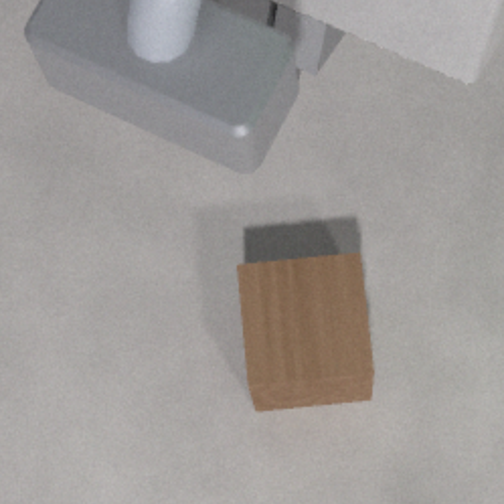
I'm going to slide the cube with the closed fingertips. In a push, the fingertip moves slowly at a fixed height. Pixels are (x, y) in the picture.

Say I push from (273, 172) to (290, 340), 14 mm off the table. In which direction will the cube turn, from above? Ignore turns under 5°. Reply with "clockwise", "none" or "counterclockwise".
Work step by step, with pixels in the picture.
In the picture, it goes mostly down.
The center of mass is at (306, 334).
The push's line passes left of the center of mass.
Pushing down, left of the center of mass, turns it counterclockwise.
Answer: counterclockwise
